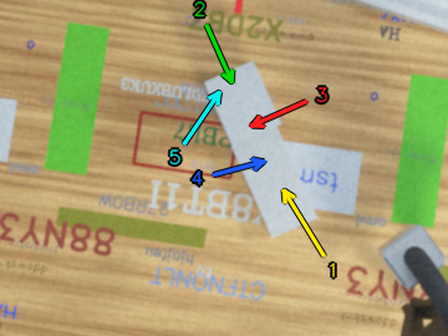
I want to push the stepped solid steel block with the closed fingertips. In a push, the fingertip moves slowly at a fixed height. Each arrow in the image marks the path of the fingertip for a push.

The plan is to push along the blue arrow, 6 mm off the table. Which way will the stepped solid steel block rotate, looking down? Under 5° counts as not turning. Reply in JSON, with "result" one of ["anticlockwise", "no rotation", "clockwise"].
{"result": "anticlockwise"}
